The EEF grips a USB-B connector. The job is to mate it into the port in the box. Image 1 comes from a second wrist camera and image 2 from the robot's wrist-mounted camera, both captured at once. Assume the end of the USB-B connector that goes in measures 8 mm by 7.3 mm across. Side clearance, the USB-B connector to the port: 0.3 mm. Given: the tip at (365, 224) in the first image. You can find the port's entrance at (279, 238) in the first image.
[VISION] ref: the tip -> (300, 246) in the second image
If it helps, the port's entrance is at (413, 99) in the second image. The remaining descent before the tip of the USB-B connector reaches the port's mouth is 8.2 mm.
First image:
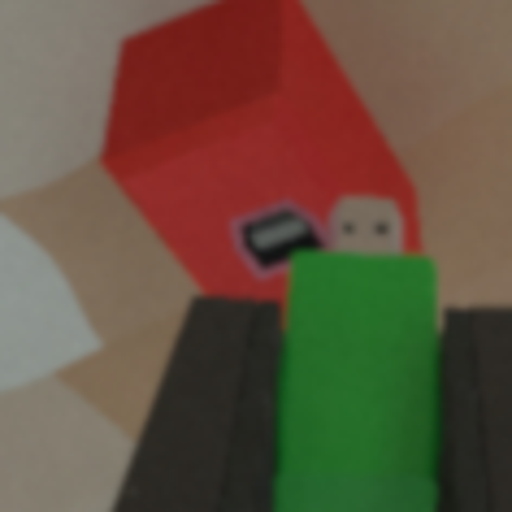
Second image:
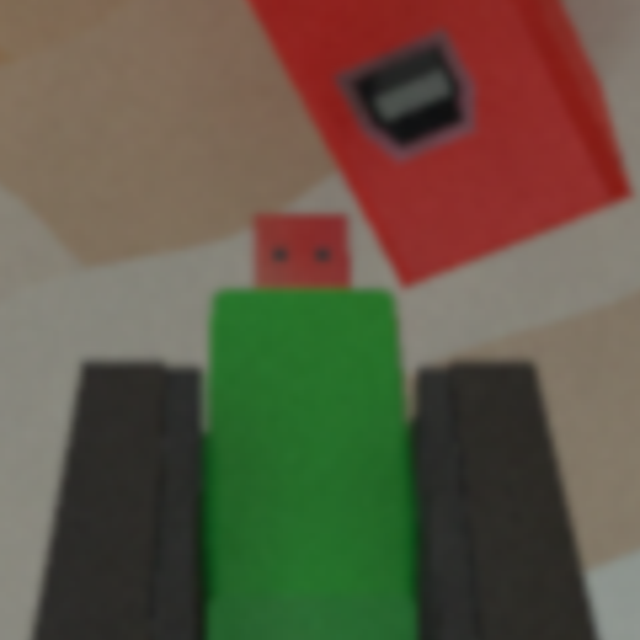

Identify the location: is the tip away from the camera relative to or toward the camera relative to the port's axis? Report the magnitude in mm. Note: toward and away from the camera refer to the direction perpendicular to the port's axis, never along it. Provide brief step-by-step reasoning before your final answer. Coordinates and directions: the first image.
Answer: The first image: tip at (365, 224), port at (279, 238)
The second image: tip at (300, 246), port at (413, 99)
Let g be the gap along the axis, d the offset away from the first image's camera, and s the offset to the right in the first image
s ≈ 9.7 mm
In the first image it looks -1.7 mm out along the axis: 0.7 g + 0.72 d - 0.03 s = -1.7
In the second image it looks 12.0 mm out along the axis: 0.44 g - 0.9 d - 0.05 s = 12.0
Solving: g = 8.2 mm, d = -9.9 mm
=> toward, 9.9 mm
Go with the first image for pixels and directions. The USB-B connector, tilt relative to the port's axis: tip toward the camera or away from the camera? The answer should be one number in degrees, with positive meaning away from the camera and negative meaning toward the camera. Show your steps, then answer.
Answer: If it were straight, the USB-B connector would be seen about 44° from end-on
It's seen about 37° from end-on
Its rear end leans 44 - 37 = 7° toward the camera, so its tip points away from the camera
=> +7
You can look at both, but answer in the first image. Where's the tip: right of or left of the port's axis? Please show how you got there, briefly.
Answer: Tip at (365, 224), port at (279, 238)
Gap along the axis ≈ 8.2 mm
Pushed straight in, it lands at (362, 173)
Its miss has a component of 84.4 px right
Scale that way ≈ 8.67 px/mm
Offset = 84.4 / 8.67 = 9.7 mm
=> right
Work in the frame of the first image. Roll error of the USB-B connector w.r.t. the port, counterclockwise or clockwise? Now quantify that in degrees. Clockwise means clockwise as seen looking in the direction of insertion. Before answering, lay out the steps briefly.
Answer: Across its tip, its midline runs from (328, 222) to (402, 225)
Matched to the port, that would run from (332, 236) to (398, 211)
So it's rolled about 27° clockwise
=> clockwise, 27°
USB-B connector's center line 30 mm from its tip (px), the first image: (358, 421)
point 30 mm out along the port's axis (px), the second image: (422, 286)
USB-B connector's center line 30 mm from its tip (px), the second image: (307, 517)
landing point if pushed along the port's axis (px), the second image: (303, 198)
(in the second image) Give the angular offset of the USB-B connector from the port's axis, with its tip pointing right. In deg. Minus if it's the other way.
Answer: -3
